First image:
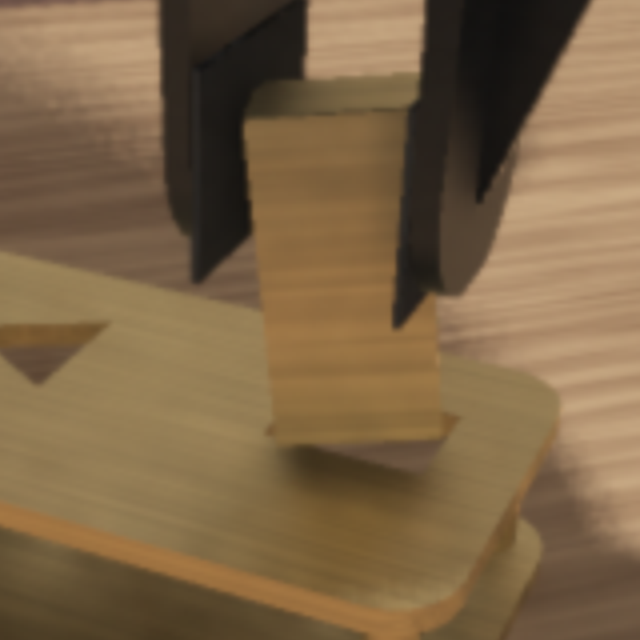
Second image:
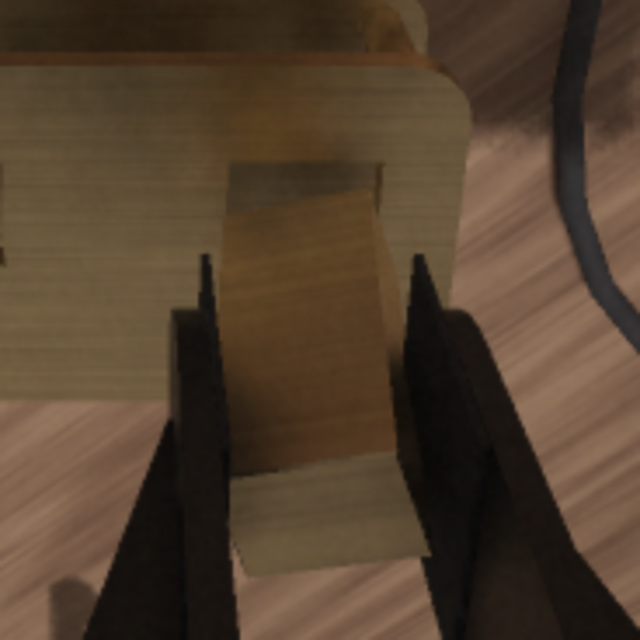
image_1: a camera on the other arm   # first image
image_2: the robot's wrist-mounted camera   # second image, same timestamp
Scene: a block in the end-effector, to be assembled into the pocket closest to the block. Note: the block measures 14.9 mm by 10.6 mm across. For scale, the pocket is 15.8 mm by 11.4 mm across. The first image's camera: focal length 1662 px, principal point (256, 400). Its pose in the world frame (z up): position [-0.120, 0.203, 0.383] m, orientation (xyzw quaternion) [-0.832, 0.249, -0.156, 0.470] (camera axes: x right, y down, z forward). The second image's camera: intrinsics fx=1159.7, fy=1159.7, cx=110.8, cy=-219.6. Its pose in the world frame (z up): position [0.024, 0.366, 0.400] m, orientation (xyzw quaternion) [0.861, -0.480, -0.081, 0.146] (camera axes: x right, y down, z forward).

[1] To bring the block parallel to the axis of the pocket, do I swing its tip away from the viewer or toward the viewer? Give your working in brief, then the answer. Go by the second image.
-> If it were straight, the block would be seen about 42° from end-on
It's seen about 40° from end-on
Its back end leans 42 - 40 = 2° toward the viewer, so its tip points away from the viewer
So: Toward
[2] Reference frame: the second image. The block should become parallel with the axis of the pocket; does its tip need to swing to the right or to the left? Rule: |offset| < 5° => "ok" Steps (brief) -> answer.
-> Tip at (310, 242)
30 mm back along its center line: (319, 509)
If it were straight, that would be at (372, 517)
The difference has a component of 50.4 px to the left
At about 12.98 px/mm, that's 50.4 / 12.98 = 3.9 mm
Its back end leans asin(3.9 / 30) = 7° that way, so its tip points to the right
So: Left
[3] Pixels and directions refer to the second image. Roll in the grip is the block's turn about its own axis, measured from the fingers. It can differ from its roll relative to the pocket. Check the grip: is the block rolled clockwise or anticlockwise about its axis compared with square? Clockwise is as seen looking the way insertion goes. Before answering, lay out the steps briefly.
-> Across its tip, its midline runs from (239, 256) to (382, 229)
Square in the fingers, that would run from (236, 236) to (385, 249)
So it's rolled about 19° anticlockwise
So: Anticlockwise
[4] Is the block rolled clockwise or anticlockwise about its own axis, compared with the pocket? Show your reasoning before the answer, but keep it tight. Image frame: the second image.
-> Across its tip, its midline runs from (239, 256) to (382, 229)
Matched to the pocket, that would run from (236, 235) to (385, 250)
So it's rolled about 20° anticlockwise
So: Anticlockwise
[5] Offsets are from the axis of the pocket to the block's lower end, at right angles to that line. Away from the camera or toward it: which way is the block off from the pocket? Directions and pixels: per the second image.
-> away
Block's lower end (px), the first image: (360, 417)
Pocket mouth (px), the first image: (363, 424)
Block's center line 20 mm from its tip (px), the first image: (345, 213)
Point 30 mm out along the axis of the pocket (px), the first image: (383, 124)
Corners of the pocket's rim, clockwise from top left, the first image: (309, 379), (461, 416), (422, 474), (262, 433)
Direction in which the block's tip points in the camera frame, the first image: [0.09, 0.89, 0.45]
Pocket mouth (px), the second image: (303, 208)
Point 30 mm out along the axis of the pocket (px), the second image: (362, 467)
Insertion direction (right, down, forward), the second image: [0.00, -0.33, 0.94]
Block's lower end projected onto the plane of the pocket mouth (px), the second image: (306, 227)
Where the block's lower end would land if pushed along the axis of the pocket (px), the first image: (359, 438)
